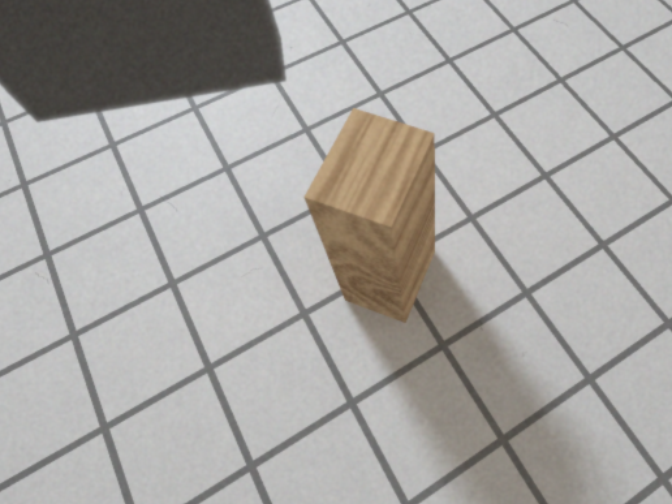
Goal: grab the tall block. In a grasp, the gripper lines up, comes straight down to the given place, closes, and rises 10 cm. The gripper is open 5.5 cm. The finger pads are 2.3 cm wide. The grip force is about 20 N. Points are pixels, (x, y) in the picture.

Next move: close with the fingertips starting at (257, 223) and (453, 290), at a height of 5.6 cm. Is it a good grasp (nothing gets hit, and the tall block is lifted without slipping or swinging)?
Yes
